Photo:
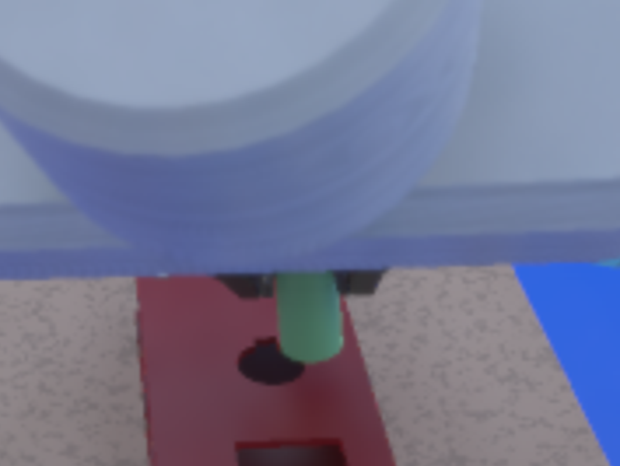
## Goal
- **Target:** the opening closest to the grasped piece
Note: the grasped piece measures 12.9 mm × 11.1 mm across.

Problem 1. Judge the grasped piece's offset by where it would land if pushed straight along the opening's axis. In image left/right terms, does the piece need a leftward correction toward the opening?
Yes
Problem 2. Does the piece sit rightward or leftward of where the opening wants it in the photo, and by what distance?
Rightward, 7.2 mm
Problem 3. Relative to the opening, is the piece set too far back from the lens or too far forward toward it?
Too far forward toward the lens, 2.0 mm.
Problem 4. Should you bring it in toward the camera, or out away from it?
Out away from it
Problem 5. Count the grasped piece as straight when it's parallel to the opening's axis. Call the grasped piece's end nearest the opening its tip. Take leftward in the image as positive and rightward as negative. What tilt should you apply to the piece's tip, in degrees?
7°
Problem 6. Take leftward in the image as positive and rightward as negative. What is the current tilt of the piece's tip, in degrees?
-7°
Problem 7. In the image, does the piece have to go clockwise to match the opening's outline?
No.
